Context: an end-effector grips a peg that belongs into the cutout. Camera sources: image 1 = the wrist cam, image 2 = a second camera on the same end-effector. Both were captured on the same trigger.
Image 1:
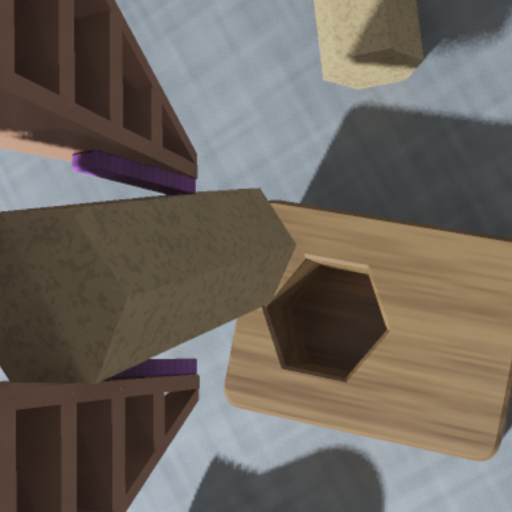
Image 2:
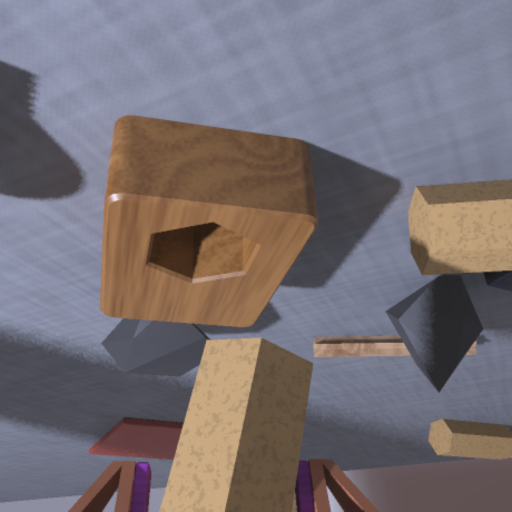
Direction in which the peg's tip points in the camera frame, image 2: [0.22, -0.79, 0.57]
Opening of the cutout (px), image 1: (324, 317)
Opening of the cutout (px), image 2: (201, 255)
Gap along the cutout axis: 2.80 cm

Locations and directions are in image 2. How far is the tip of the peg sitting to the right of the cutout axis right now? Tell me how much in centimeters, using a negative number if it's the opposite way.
1.11

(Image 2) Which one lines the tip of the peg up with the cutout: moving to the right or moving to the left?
Left

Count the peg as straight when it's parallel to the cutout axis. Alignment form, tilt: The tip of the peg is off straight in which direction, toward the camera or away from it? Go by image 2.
The tip is off straight by 5° away from the camera.

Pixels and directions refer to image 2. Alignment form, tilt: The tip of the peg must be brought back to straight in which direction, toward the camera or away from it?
The tip must be brought back 5° toward the camera.
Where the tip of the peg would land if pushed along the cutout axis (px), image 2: (252, 236)

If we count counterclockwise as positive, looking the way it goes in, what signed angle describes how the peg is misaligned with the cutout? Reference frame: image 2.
12°

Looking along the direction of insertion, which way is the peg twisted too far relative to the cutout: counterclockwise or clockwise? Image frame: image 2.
counterclockwise
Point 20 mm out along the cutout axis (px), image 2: (200, 339)

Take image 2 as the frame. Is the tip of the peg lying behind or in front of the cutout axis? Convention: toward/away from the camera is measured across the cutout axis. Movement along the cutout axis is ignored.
In front

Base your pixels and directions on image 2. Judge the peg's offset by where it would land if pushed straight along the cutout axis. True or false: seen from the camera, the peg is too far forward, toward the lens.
True
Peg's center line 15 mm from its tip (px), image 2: (240, 445)
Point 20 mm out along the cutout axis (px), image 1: (294, 313)
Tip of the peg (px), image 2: (257, 364)
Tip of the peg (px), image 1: (235, 247)
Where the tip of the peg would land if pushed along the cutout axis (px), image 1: (286, 264)

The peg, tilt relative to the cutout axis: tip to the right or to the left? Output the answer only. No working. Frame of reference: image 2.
Right

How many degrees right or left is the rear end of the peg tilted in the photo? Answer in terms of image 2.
13° left.
